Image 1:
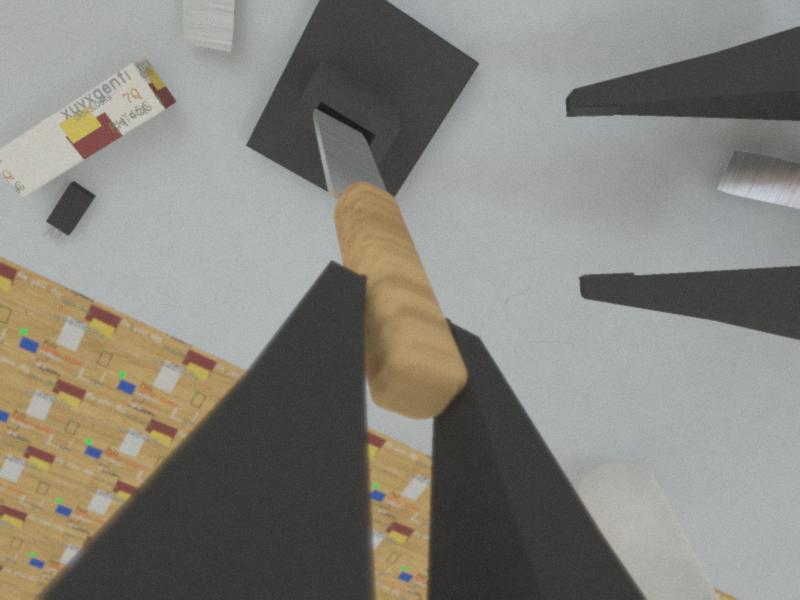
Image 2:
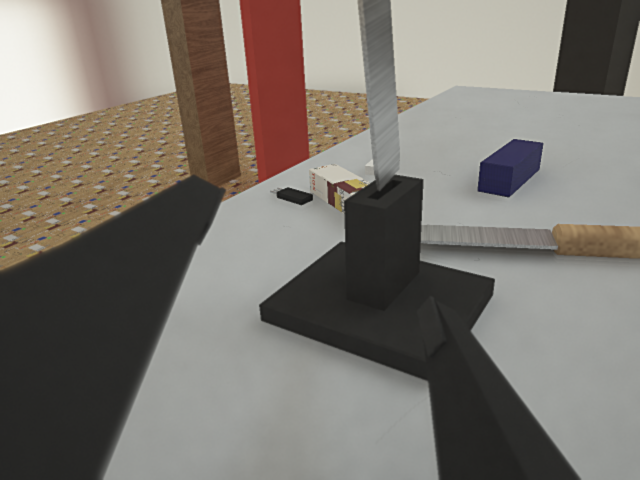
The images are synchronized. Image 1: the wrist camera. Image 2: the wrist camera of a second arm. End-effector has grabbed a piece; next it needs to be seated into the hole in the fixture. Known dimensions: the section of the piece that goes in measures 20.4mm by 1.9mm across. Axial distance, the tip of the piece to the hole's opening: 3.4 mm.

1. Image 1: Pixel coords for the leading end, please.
(337, 122)
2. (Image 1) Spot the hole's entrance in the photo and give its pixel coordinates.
(345, 124)
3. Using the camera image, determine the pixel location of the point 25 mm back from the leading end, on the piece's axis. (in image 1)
(345, 145)
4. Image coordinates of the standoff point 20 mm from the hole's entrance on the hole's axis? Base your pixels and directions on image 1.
(342, 137)
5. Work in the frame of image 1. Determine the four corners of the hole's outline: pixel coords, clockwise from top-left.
(320, 101), (376, 135), (369, 146), (314, 113)
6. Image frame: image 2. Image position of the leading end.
(388, 179)
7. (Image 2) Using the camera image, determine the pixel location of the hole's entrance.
(385, 189)
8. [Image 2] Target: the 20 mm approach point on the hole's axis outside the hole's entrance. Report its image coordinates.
(386, 141)
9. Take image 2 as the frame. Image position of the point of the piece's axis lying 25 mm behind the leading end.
(384, 122)
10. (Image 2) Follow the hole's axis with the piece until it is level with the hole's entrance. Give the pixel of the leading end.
(388, 187)
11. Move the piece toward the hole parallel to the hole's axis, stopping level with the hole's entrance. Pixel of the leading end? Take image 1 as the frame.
(338, 120)
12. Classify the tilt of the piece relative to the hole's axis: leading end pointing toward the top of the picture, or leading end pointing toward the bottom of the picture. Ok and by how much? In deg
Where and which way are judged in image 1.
Up, 5.5°
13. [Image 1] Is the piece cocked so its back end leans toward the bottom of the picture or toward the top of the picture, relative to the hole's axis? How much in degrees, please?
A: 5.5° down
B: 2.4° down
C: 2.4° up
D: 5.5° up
A
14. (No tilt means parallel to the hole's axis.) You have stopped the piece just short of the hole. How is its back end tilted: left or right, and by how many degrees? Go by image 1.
Right, 8.6°
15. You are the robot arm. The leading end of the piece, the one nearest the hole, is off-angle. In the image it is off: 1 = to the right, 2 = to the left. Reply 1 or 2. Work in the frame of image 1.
2
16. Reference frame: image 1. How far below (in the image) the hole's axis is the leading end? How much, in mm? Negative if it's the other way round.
-1.5
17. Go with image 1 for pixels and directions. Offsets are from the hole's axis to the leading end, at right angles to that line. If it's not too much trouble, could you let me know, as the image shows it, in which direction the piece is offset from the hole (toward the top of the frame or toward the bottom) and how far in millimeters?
Toward the top of the frame, 1.5 mm
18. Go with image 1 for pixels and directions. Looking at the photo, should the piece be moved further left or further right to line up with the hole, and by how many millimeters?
Further right, 2.5 mm
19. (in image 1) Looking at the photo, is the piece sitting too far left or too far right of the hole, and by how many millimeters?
Too far left, 2.5 mm
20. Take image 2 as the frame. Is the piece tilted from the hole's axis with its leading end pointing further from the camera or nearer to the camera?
Further
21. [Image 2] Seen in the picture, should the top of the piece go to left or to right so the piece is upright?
right
